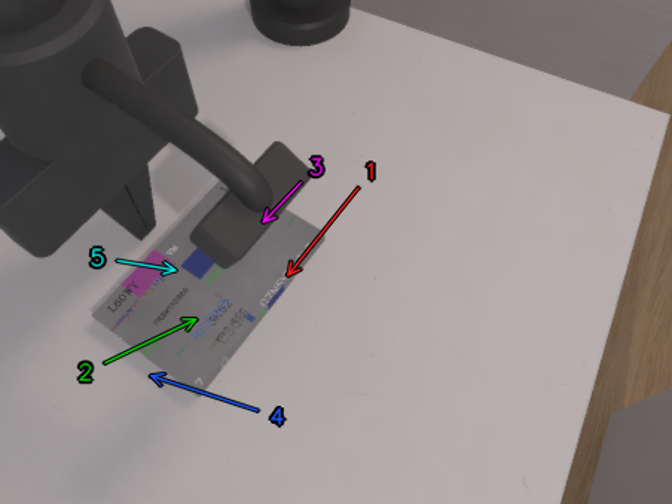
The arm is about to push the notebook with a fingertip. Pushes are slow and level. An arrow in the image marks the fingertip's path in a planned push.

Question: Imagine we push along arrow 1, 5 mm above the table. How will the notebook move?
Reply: It slides, and turns clockwise by about 15° (seen from above).
